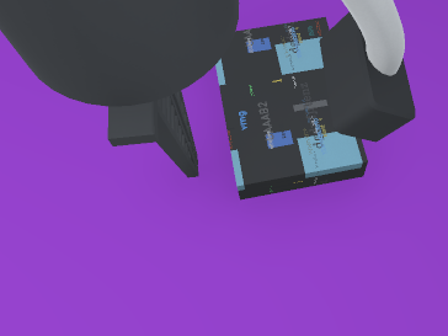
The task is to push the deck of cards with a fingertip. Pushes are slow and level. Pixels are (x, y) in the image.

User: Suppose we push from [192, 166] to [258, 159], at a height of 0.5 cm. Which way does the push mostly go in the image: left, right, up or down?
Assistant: right

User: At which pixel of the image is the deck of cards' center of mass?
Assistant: [284, 104]

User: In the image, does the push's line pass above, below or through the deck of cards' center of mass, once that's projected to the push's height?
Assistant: Below it

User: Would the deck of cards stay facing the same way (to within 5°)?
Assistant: No
